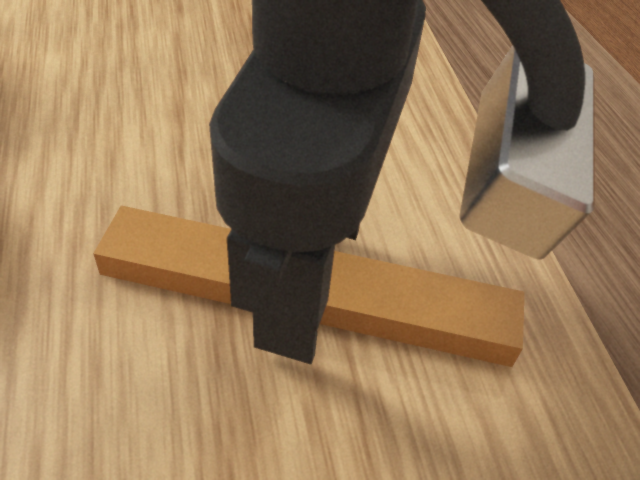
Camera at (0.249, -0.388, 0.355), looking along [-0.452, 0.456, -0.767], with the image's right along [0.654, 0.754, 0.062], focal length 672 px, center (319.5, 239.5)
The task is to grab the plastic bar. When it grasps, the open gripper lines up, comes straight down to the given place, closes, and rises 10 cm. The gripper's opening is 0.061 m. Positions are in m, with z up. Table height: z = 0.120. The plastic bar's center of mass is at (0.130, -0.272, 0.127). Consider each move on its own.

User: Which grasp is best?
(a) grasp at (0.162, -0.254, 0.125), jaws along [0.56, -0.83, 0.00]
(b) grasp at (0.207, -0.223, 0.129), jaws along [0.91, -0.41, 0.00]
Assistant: (a)

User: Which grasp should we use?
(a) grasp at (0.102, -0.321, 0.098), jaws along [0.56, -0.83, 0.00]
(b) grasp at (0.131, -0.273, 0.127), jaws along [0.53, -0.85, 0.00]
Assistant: (b)
